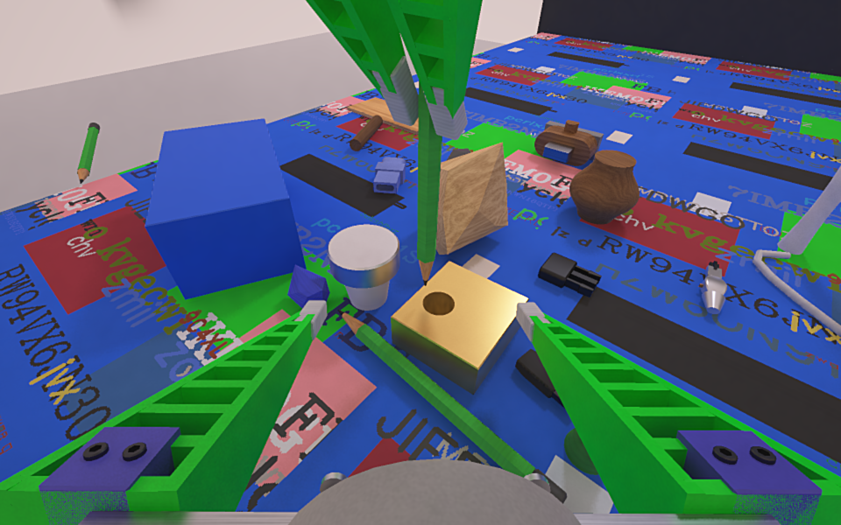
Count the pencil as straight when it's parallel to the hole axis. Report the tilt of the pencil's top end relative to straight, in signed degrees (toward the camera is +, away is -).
+5°

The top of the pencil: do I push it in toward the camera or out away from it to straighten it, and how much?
Out away from the camera, 5 degrees

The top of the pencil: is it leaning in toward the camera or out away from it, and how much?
In toward the camera, 5 degrees

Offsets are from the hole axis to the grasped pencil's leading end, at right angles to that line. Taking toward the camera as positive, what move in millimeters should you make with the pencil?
3 mm

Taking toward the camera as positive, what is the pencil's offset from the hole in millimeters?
-3 mm

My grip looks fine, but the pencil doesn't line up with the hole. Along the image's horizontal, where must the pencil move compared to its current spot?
To the right of it.

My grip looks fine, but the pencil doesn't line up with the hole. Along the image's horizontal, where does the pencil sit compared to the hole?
To the left of it.
